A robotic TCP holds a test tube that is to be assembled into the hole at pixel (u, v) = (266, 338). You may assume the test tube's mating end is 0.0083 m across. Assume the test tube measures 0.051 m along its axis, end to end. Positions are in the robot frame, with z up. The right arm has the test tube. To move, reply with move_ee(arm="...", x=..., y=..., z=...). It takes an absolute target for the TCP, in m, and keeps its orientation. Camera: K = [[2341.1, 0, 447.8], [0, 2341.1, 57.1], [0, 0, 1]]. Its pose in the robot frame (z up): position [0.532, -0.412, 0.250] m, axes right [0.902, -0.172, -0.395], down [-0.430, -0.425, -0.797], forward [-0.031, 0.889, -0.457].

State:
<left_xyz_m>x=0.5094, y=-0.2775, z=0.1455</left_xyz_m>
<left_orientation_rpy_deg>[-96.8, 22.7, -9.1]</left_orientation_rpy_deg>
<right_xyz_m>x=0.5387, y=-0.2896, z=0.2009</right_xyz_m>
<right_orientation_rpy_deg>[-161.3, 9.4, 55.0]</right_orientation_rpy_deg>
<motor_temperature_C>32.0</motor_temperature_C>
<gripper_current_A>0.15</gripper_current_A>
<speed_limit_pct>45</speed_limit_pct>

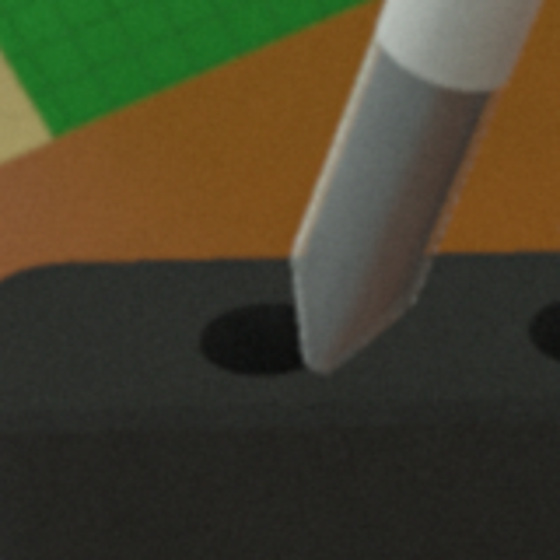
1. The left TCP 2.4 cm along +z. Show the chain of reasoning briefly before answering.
Now at x=0.5094, y=-0.2775, z=0.1455
Move by x=0.0000, y=0.0000, z=0.0240
x: 0.5094 + 0.0000 = 0.5094
y: -0.2775 + 0.0000 = -0.2775
z: 0.1455 + 0.0240 = 0.1695
Answer: move_ee(arm="left", x=0.5094, y=-0.2775, z=0.1695)
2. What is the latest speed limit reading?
45%
